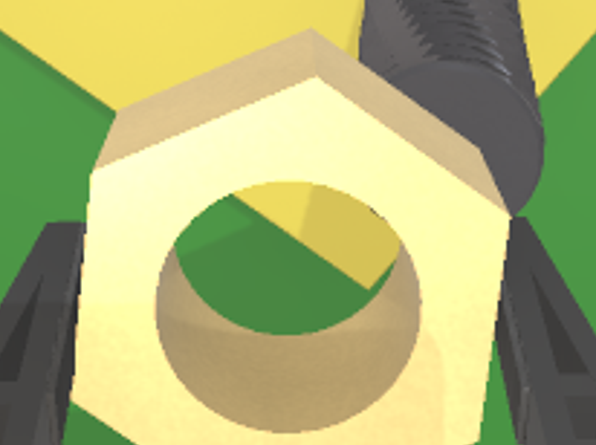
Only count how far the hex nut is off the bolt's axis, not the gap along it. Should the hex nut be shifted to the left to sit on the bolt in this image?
No
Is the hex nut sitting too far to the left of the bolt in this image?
Yes
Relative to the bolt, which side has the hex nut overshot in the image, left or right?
Left
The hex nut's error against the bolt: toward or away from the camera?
Away
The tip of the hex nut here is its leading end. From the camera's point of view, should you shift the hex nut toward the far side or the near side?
The near side
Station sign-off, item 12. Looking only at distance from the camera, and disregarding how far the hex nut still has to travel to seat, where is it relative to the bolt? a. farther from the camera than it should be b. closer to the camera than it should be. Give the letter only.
a
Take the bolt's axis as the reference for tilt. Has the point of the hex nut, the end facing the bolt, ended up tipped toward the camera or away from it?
Away from it
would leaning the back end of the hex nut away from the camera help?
yes
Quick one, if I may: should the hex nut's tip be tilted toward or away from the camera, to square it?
Toward
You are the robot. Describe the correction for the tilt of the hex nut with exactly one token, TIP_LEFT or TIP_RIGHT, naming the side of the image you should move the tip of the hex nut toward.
TIP_RIGHT
